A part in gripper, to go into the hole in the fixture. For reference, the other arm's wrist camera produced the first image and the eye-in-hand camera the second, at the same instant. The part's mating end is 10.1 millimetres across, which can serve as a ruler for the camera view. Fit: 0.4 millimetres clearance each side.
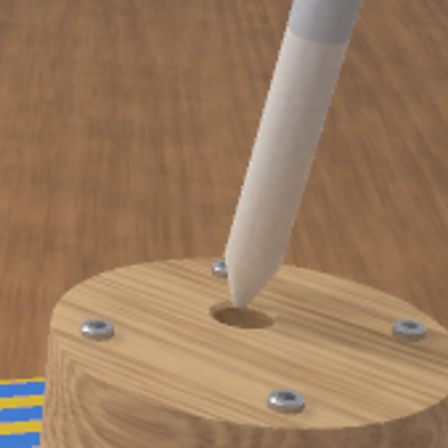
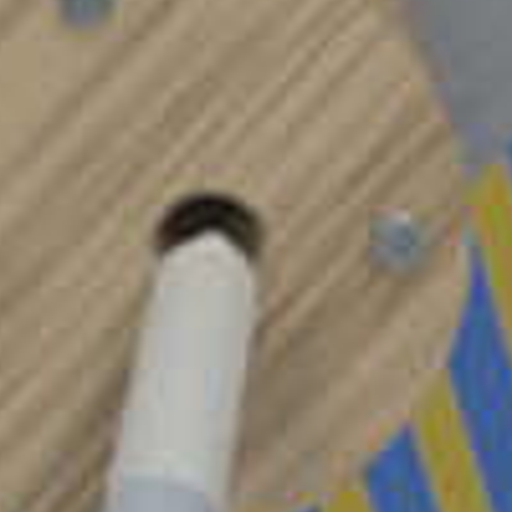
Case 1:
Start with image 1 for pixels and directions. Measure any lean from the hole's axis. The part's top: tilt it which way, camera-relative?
Away from the camera.

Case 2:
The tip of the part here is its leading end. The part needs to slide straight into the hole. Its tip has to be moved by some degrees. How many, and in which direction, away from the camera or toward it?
5.7 degrees, toward the camera.

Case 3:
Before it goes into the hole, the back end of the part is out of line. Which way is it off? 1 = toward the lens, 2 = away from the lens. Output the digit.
1

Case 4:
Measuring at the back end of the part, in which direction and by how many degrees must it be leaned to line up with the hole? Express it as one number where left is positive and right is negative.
+5.9°

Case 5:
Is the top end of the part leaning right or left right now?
Right

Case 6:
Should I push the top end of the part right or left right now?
Left

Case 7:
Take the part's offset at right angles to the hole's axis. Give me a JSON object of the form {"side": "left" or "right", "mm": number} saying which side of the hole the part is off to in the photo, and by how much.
{"side": "left", "mm": 1.1}
